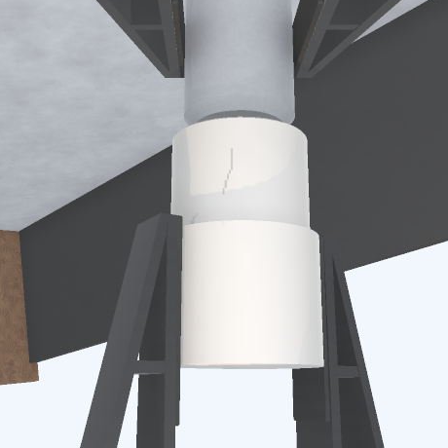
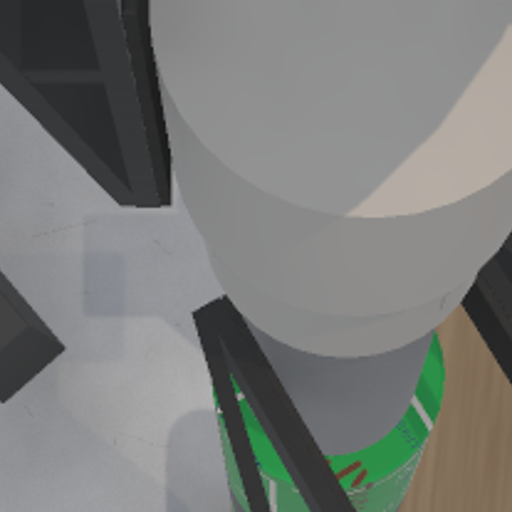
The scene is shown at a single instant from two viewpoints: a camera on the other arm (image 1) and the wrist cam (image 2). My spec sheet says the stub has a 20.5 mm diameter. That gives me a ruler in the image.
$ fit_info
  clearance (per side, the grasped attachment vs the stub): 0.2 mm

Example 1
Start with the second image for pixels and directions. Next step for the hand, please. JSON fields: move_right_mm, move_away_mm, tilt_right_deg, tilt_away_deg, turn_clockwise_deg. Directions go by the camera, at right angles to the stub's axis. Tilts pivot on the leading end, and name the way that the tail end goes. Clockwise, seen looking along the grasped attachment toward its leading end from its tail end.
{"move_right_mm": 0.0, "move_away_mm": 0.0, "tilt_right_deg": 0, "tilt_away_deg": 0, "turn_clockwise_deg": 0}
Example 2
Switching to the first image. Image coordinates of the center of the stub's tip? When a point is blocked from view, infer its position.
[239, 128]
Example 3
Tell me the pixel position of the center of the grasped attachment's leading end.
[239, 142]
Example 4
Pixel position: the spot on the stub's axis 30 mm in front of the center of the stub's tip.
[240, 290]
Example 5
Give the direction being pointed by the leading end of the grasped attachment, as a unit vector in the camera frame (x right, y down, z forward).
[0.01, -0.97, 0.25]
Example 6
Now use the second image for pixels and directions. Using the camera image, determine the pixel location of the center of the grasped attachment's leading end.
[345, 218]
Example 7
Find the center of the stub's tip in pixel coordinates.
[344, 228]
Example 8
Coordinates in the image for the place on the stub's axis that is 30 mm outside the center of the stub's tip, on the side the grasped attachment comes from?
[359, 88]
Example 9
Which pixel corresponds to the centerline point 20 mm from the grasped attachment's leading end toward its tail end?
[355, 128]
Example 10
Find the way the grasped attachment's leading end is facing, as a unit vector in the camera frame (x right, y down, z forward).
[-0.02, 0.12, 0.99]
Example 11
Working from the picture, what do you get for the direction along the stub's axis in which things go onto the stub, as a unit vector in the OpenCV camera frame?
[-0.02, 0.12, 0.99]
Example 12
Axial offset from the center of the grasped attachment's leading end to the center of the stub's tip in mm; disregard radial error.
2.7 mm
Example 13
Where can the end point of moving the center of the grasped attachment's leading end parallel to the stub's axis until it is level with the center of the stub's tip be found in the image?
[344, 228]
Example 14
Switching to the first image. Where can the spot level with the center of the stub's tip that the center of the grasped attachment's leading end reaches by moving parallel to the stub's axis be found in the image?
[239, 128]
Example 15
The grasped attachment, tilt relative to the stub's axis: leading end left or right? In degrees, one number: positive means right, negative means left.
0
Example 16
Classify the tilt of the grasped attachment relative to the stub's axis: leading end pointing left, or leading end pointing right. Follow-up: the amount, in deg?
0°
